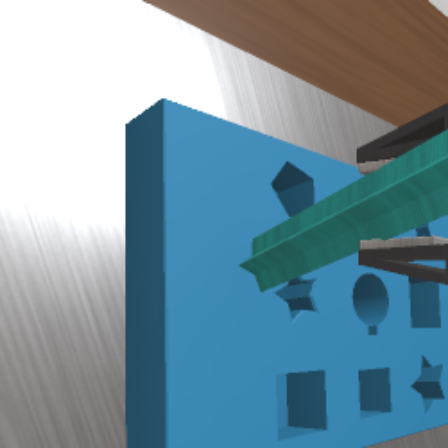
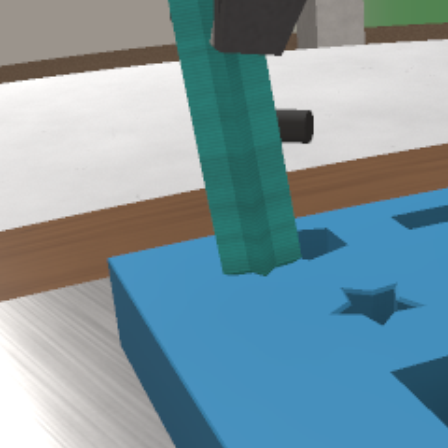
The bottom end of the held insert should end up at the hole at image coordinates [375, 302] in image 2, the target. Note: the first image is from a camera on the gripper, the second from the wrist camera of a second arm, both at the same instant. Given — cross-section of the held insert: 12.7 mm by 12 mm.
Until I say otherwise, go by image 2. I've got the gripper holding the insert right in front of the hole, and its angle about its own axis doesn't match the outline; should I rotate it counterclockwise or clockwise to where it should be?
Rotate it 4° clockwise.

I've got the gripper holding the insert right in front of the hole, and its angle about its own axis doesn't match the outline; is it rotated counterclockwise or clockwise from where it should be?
It's rotated 4° counterclockwise from where it should be.

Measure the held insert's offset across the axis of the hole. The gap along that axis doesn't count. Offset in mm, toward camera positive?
2.4 mm

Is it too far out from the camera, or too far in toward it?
Too far in toward the camera, 2.4 mm.

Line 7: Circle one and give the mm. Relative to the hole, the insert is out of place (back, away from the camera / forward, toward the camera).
Forward, toward the camera, 2.4 mm

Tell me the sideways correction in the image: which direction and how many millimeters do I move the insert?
Right, 18.2 mm

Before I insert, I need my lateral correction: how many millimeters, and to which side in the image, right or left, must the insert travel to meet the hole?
18.2 mm, right

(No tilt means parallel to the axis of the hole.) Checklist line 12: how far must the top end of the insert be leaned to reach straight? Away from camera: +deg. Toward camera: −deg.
-4°

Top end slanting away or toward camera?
away

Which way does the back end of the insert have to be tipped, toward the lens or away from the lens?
Toward the lens

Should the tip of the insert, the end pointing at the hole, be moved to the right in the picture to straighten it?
No
